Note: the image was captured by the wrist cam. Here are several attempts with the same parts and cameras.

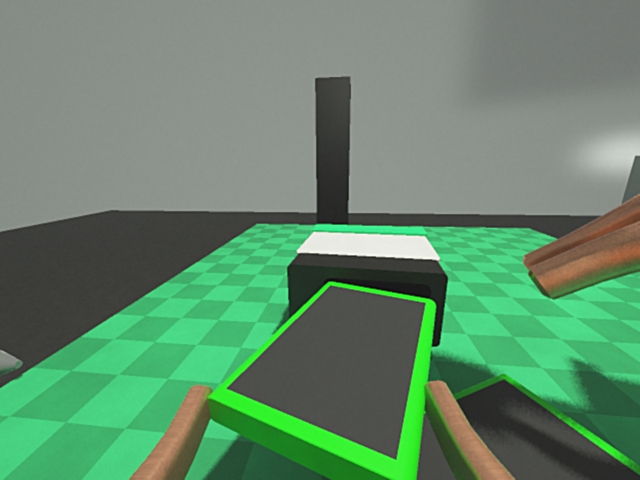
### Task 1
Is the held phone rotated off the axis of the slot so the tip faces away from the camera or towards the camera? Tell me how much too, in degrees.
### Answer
away, 1.0°
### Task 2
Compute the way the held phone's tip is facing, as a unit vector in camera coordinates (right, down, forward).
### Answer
[0.42, -0.24, 0.88]

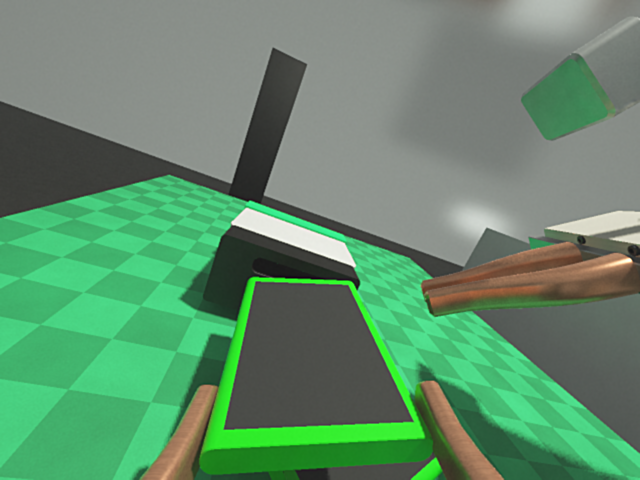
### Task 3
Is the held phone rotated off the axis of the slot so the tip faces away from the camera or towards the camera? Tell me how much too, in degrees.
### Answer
towards, 1.2°
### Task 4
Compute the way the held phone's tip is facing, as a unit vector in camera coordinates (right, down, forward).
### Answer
[-0.12, -0.31, 0.94]

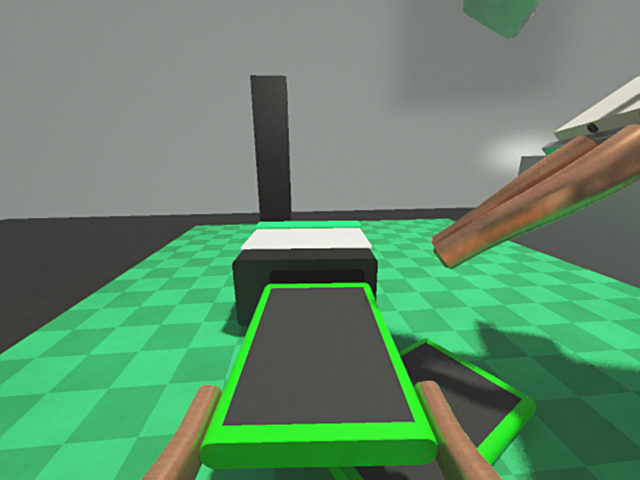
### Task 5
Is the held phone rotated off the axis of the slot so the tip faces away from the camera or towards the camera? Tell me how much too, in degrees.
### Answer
0.0°
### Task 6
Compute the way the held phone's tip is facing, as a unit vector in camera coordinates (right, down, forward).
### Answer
[-0.01, -0.27, 0.96]

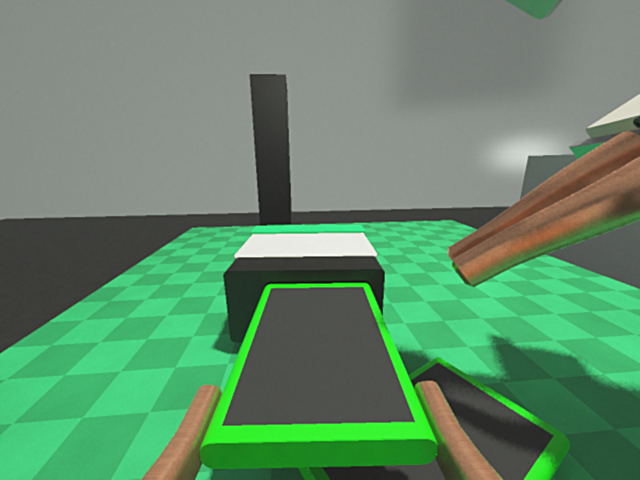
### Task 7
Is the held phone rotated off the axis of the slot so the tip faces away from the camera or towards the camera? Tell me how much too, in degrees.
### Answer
away, 0.1°
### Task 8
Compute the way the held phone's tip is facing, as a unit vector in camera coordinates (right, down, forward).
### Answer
[-0.01, -0.27, 0.96]

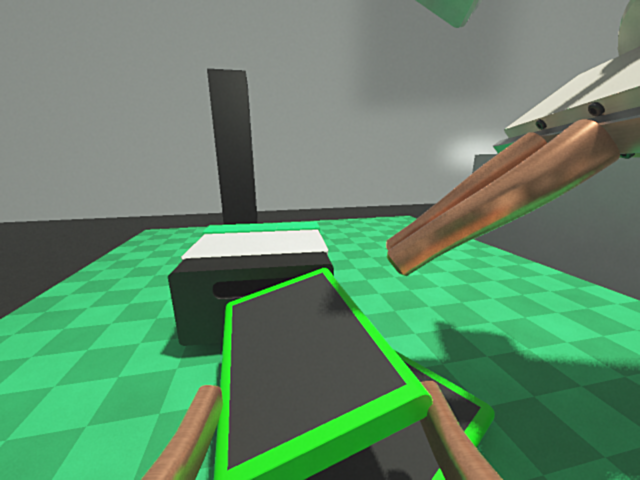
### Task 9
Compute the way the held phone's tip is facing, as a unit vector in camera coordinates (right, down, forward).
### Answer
[-0.28, -0.27, 0.92]

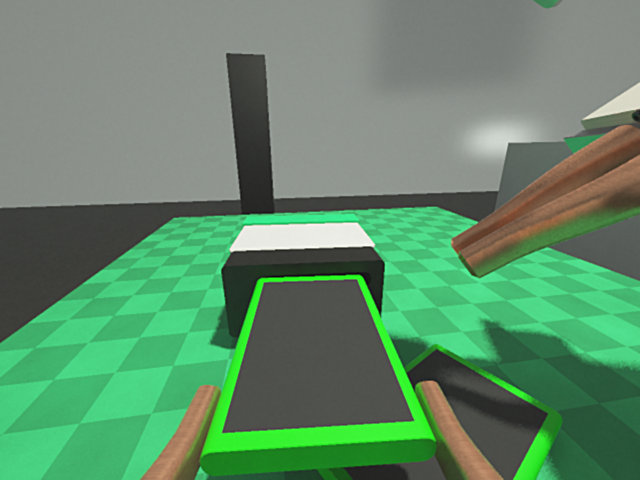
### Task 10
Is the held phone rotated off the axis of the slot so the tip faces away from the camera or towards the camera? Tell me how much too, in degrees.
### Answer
towards, 0.5°
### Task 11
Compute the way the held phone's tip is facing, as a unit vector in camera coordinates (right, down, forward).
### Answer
[-0.06, -0.33, 0.94]

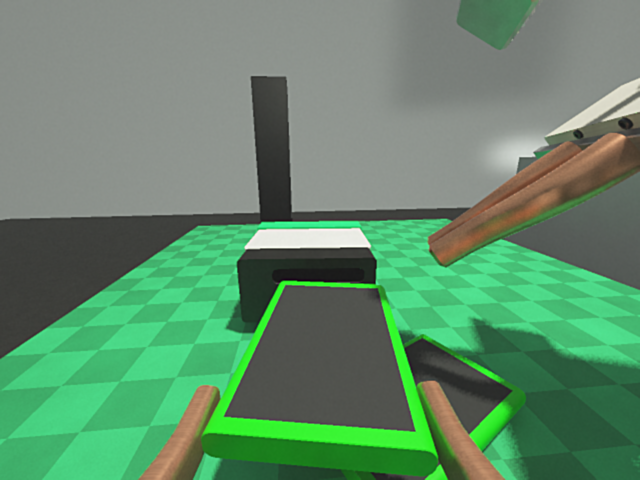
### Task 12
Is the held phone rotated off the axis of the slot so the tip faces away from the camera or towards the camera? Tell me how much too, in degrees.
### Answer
towards, 0.1°
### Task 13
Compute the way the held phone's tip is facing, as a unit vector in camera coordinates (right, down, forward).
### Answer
[0.08, -0.28, 0.96]

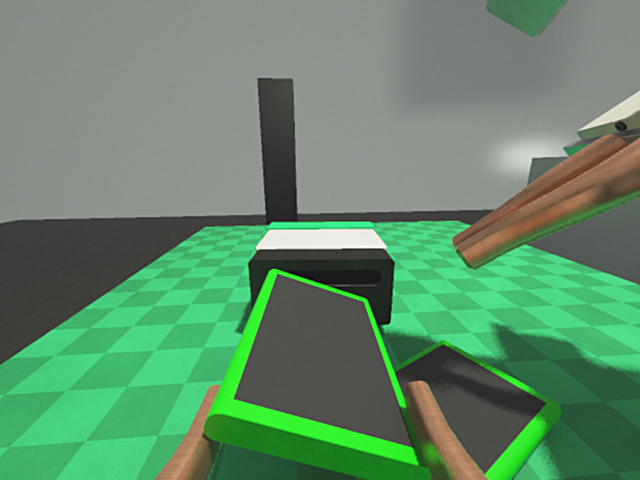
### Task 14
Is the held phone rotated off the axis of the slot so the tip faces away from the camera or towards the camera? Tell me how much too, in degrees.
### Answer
towards, 0.5°
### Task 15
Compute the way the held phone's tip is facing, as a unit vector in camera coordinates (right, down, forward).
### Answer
[-0.01, -0.27, 0.96]
